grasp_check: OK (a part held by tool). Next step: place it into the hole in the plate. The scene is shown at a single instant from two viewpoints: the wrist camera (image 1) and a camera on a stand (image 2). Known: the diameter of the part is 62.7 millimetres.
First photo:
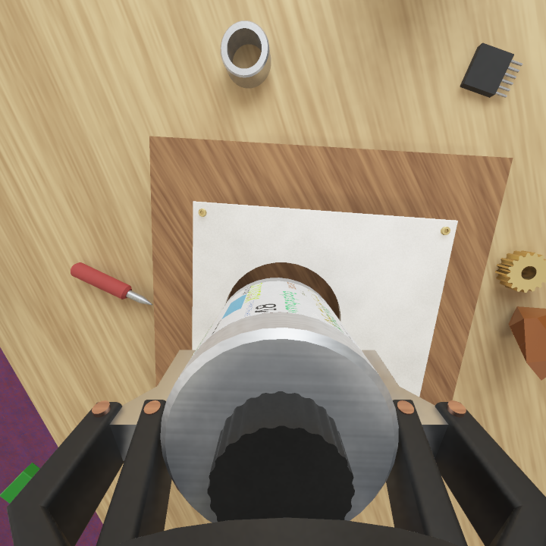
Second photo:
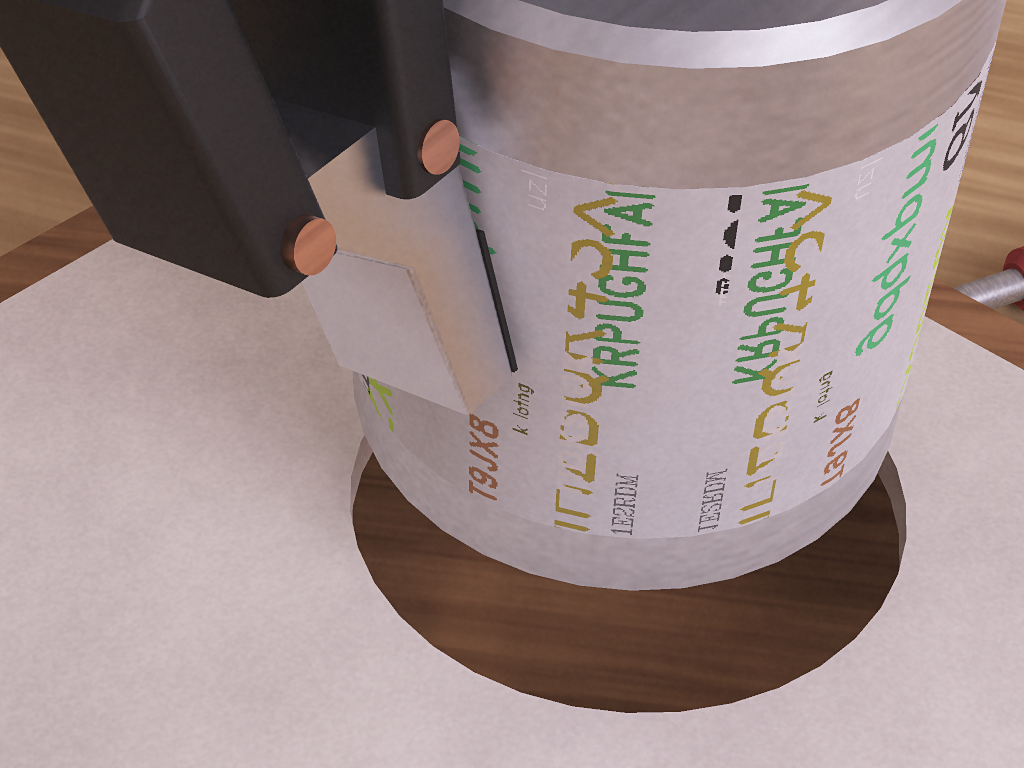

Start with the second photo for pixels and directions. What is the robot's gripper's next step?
Swing the part's back end 5° away from the viewer, pivoting on its leading end. Move the part 1.6 mm to the right and 3.6 mm toward the viewer. Then slide it straight in.
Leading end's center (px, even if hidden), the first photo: [276, 336]
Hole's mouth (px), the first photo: [281, 319]
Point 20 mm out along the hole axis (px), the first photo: [279, 335]
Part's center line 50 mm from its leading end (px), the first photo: [278, 392]
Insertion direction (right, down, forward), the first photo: [0.07, -0.22, 0.97]
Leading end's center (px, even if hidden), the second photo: [623, 379]
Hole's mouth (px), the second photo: [627, 489]
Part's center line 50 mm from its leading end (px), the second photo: [656, 36]
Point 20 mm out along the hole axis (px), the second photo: [638, 366]
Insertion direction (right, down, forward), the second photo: [-0.02, 0.73, 0.68]
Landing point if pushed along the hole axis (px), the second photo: [616, 467]
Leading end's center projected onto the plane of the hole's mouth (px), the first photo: [277, 324]
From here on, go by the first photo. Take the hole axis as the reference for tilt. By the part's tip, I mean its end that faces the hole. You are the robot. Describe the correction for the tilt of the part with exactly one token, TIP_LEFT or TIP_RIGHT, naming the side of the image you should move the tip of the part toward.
TIP_RIGHT
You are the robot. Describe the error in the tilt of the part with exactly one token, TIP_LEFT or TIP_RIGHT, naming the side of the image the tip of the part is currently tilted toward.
TIP_LEFT
